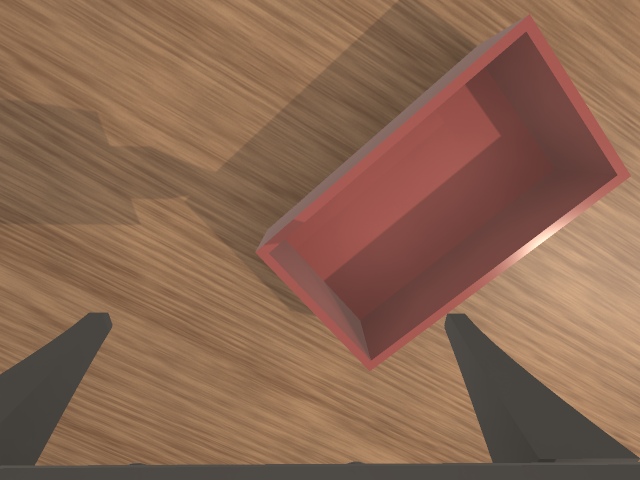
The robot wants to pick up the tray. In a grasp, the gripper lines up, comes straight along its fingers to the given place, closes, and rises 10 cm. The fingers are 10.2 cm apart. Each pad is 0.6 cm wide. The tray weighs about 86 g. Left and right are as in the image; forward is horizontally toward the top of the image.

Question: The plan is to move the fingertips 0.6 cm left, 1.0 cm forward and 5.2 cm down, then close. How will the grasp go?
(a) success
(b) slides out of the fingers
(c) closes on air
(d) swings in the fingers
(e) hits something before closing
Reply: a
